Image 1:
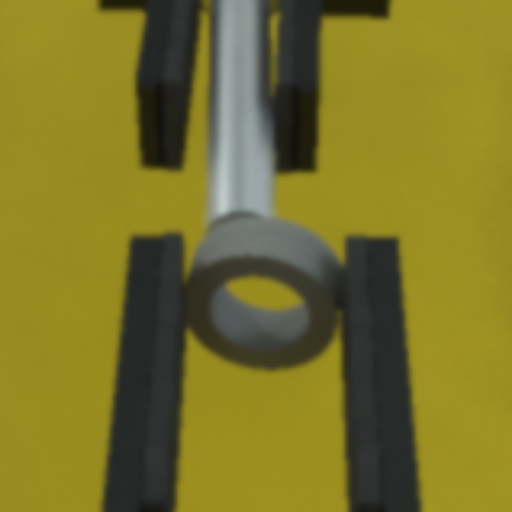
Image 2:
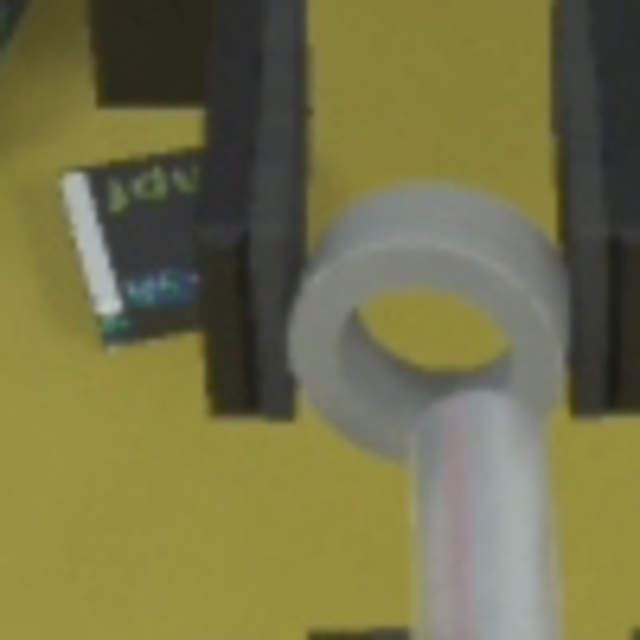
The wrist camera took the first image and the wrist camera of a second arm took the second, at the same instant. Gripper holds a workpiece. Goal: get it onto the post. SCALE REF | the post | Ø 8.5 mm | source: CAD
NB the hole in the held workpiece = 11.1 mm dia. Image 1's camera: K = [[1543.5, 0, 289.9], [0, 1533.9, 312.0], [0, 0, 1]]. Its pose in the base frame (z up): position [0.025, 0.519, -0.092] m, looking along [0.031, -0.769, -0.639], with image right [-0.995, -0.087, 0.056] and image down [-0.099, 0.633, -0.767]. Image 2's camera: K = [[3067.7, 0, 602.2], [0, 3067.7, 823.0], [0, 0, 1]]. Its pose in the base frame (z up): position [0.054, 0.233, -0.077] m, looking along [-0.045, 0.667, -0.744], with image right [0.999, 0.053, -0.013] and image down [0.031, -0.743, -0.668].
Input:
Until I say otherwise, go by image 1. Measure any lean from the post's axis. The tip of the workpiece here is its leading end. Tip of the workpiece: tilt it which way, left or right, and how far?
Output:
9° to the left
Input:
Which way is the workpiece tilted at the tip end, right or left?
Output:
Right
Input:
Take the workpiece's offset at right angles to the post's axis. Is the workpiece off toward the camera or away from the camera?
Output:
toward the camera
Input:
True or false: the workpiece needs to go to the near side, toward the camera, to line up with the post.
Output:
False
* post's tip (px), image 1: (240, 238)
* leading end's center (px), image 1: (268, 274)
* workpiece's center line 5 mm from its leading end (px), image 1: (261, 304)
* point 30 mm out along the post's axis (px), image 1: (241, 425)
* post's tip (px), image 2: (478, 447)
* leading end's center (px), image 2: (424, 360)
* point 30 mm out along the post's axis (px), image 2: (463, 175)
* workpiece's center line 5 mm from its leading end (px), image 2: (435, 314)
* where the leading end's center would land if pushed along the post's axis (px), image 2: (426, 434)
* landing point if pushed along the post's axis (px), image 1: (267, 231)
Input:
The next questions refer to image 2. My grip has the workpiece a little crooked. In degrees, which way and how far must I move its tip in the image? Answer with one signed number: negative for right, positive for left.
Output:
-9°
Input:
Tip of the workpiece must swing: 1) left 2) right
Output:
2
